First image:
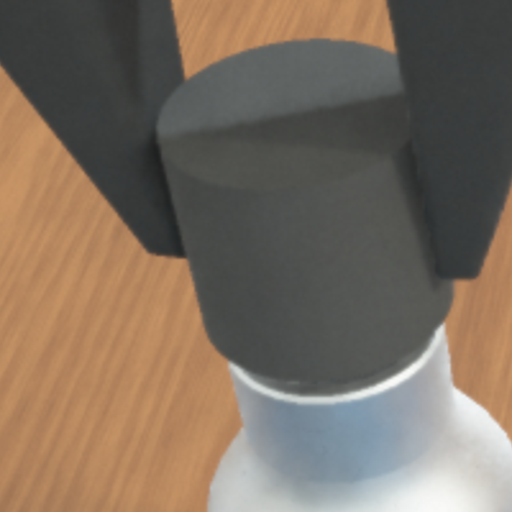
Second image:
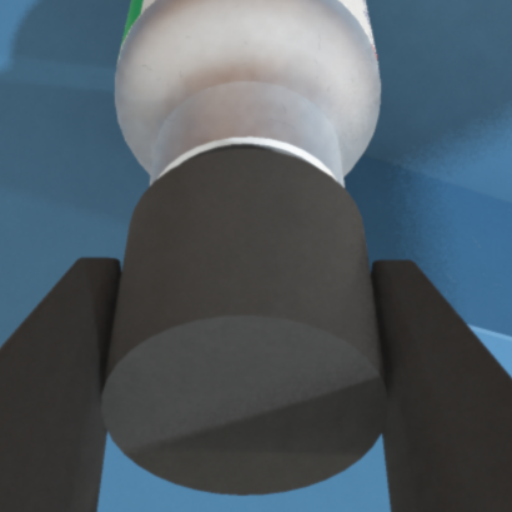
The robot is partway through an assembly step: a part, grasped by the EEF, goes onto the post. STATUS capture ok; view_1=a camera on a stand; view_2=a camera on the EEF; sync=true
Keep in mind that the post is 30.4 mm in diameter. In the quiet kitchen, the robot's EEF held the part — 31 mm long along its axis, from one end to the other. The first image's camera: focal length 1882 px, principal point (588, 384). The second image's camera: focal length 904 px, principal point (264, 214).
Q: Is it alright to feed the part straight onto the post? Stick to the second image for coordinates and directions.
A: Yes. It's lined up and straight, so push it straight on.
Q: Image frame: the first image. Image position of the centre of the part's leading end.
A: (329, 300)
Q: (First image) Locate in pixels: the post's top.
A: (334, 327)
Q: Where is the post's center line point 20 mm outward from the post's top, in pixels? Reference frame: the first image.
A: (312, 210)
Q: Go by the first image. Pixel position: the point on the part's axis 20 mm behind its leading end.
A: (306, 180)
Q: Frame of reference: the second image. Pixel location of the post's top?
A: (246, 222)
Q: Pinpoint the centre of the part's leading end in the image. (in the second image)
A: (246, 243)
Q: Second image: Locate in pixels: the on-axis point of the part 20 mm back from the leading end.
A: (245, 346)
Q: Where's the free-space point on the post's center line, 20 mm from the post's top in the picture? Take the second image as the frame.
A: (246, 319)
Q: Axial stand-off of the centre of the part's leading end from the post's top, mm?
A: 4.7 mm
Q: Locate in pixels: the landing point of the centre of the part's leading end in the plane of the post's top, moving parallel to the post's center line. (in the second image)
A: (246, 222)
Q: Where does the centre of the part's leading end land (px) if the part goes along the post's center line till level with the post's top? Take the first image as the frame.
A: (334, 326)
